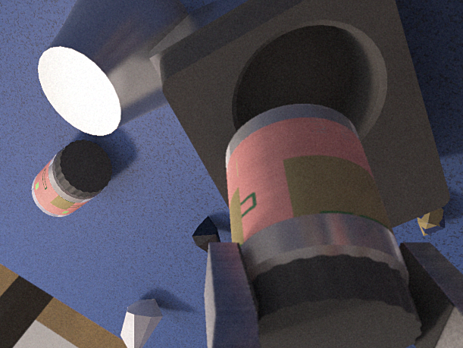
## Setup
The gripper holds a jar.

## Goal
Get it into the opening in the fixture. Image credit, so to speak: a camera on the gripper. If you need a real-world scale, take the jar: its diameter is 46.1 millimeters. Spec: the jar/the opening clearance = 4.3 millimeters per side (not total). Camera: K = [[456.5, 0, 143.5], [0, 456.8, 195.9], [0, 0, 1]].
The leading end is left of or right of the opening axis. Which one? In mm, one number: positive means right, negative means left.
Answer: -10.1

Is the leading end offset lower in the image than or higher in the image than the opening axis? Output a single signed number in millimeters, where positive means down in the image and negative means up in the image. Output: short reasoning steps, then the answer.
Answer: Leading end at [289, 151], opening at [308, 100]
Gap along the axis ≈ 17.6 mm
Pushed straight in, it lands at [277, 133]
Its miss has a component of 32.6 px down in the image
Scale that way ≈ 2.47 px/mm
Offset = 32.6 / 2.47 = 13.2 mm
=> 13.2

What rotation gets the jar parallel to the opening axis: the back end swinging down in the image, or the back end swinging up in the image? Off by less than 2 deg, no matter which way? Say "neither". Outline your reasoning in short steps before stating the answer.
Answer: Leading end at [289, 151]
50 mm back along its center line: [314, 268]
If it were straight, that would be at [340, 227]
The difference has a component of 48.5 px down in the image
At about 2.95 px/mm, that's 48.5 / 2.95 = 16.4 mm
Its back end leans asin(16.4 / 50) = 19° that way, so its leading end points up in the image
=> Up

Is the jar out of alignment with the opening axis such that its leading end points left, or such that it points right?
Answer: Right

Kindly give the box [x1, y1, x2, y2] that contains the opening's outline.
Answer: [237, 26, 381, 164]

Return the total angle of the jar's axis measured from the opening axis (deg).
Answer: 20
